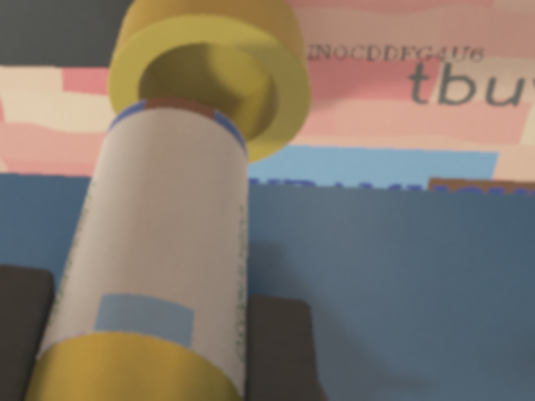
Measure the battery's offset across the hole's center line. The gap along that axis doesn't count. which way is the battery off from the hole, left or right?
left
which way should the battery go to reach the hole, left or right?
right
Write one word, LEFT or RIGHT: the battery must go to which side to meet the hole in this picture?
RIGHT
